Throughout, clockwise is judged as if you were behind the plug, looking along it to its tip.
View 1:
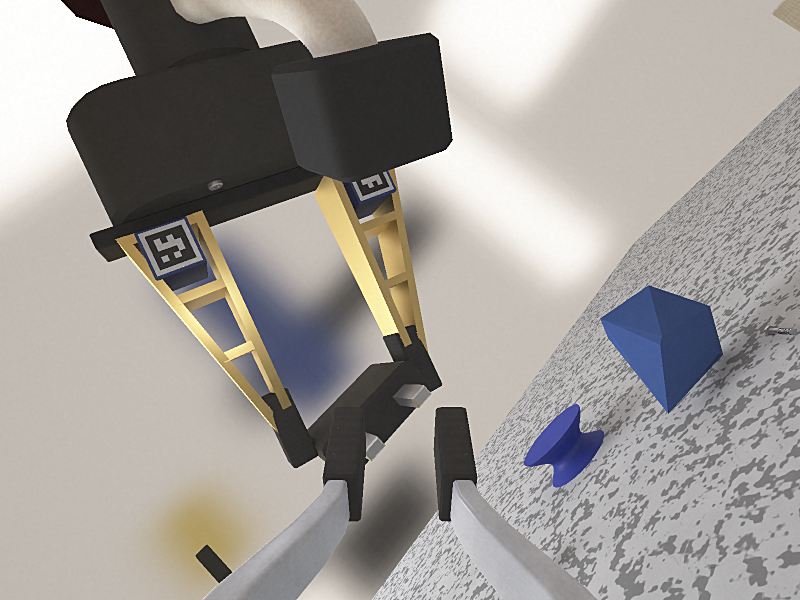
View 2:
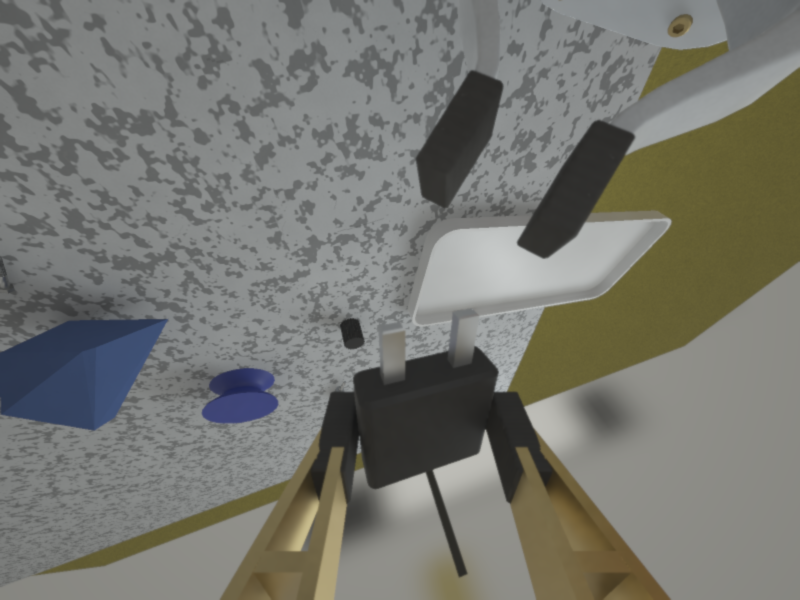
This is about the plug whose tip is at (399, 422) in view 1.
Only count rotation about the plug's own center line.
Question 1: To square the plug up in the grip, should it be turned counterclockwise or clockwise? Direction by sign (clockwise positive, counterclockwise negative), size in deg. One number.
-18
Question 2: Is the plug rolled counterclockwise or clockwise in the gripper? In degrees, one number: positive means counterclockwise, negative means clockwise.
-18
